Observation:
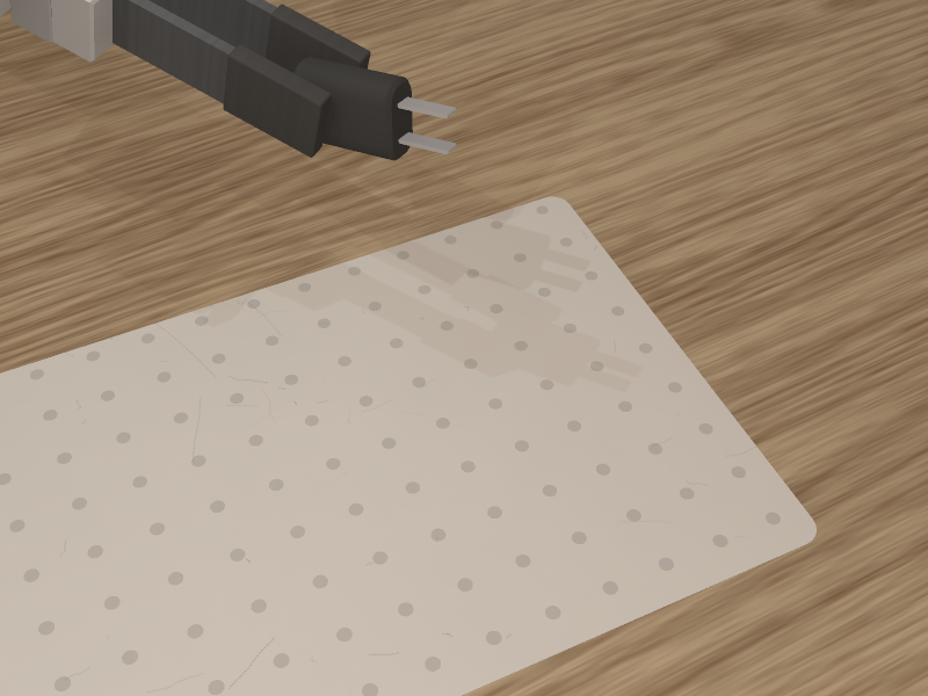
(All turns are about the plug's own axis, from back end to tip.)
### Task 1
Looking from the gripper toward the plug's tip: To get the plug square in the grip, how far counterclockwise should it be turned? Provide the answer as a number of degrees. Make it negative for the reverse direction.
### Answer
-13
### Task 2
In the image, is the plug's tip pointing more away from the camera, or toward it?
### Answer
toward
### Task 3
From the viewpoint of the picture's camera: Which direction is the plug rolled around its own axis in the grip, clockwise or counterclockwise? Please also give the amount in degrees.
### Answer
clockwise, 13 deg
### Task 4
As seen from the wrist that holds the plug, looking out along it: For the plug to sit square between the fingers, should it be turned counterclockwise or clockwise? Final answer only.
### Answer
clockwise
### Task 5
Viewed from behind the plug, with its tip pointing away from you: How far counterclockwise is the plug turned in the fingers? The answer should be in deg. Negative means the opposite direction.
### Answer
13
